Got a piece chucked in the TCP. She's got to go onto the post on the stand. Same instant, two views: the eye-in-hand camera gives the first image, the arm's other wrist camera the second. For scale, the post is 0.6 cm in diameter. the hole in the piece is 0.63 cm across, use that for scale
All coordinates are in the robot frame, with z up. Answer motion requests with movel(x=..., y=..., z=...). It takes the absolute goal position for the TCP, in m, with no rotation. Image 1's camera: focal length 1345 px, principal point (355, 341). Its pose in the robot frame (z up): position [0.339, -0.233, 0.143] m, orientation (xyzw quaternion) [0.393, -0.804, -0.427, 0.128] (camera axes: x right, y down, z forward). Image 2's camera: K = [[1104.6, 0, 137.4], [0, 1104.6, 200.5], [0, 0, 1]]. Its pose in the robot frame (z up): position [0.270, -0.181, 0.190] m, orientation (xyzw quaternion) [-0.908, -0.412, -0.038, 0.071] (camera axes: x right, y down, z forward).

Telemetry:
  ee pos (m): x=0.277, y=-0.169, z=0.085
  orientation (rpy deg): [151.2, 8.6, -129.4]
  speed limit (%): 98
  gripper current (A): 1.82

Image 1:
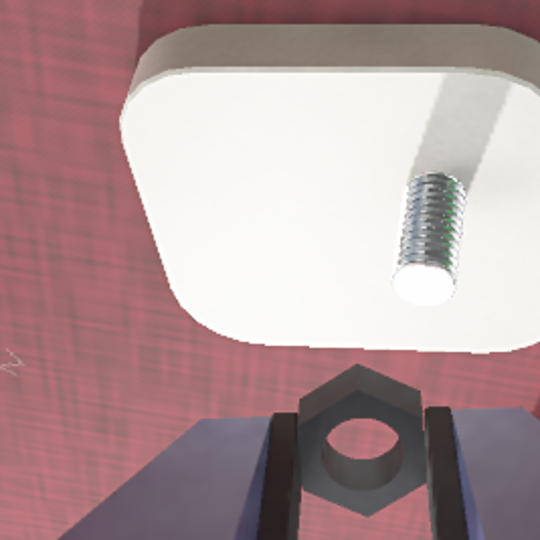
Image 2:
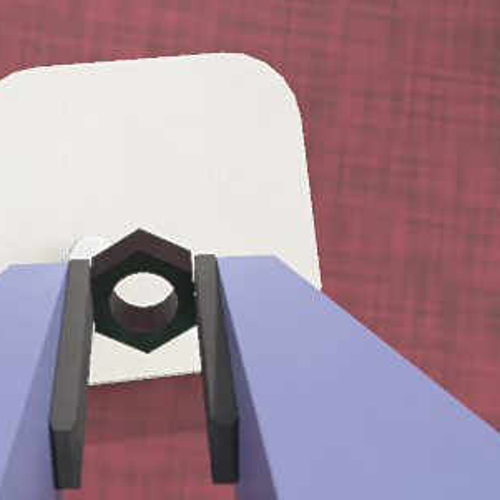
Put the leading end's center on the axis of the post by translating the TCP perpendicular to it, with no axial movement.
movel(x=0.273, y=-0.170, z=0.085)
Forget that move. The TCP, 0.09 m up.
movel(x=0.277, y=-0.169, z=0.175)
